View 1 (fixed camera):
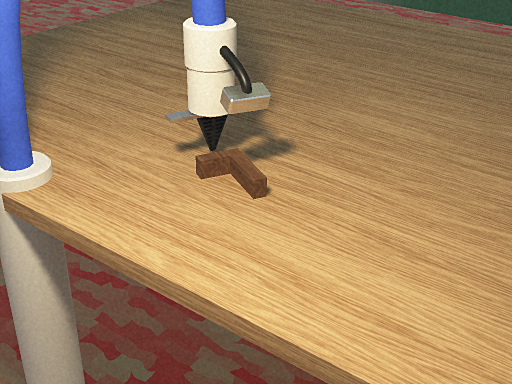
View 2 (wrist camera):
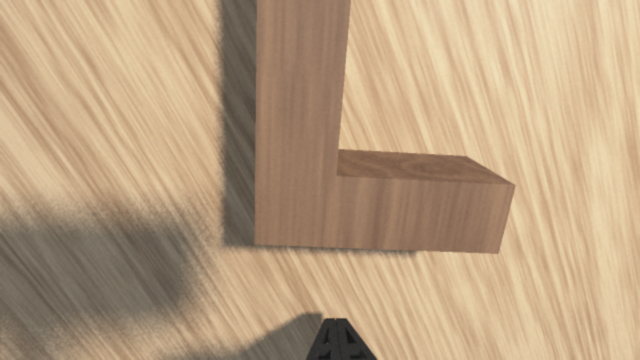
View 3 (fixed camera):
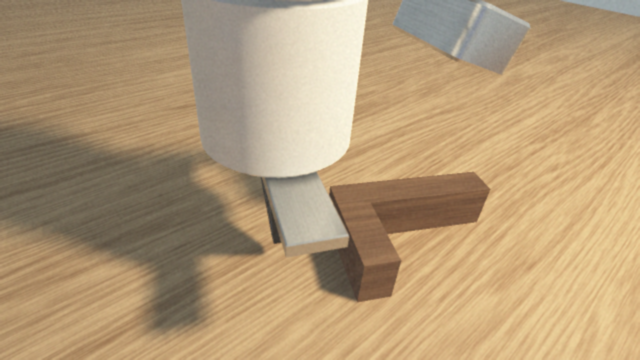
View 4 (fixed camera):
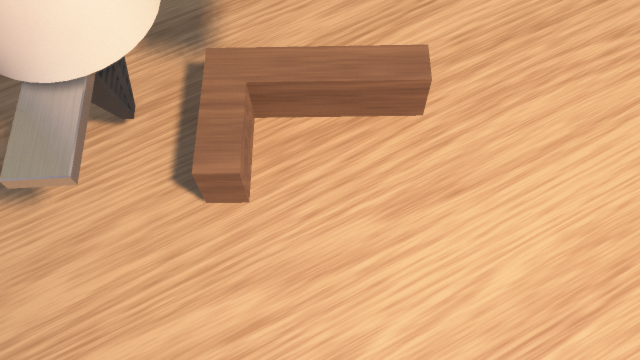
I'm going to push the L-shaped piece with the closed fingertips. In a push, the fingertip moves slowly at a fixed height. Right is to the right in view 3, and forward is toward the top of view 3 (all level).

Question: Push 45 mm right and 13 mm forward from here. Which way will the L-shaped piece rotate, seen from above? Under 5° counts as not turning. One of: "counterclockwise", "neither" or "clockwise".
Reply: neither
